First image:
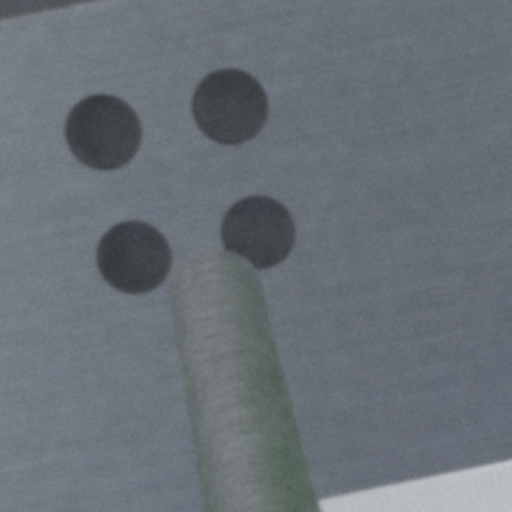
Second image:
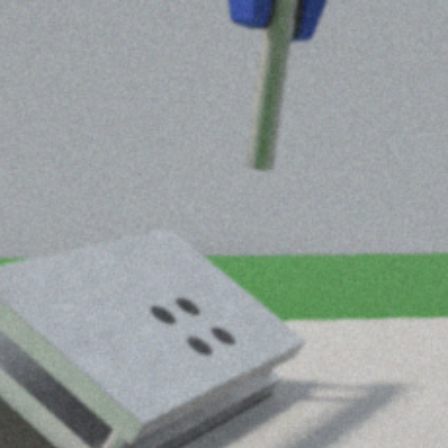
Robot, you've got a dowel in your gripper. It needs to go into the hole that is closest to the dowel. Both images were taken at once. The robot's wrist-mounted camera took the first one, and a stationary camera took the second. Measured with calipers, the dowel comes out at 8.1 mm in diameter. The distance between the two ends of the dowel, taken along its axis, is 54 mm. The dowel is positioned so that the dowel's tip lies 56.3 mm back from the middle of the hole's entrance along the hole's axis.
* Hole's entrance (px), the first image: (258, 232)
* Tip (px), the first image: (215, 290)
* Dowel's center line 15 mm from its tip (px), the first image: (235, 385)
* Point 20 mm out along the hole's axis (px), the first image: (249, 256)
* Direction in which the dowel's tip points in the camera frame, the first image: [-0.22, -0.55, 0.80]
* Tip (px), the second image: (259, 167)
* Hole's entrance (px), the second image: (163, 315)
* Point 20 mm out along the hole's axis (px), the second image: (193, 263)
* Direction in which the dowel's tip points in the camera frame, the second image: [-0.11, 0.86, 0.49]
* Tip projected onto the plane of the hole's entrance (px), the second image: (169, 320)
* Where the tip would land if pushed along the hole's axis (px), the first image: (251, 212)

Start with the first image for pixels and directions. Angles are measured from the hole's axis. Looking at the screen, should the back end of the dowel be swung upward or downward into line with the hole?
upward

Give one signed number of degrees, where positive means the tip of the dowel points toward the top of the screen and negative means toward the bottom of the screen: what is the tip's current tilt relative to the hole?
21

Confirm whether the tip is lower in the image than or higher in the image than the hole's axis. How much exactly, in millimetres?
2.5 mm higher

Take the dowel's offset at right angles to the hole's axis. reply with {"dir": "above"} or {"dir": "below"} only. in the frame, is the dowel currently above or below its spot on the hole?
{"dir": "above"}

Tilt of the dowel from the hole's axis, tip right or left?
Left

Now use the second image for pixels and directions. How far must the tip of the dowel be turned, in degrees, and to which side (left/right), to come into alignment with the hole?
23 degrees, left

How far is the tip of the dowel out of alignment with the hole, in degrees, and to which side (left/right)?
23 degrees, right
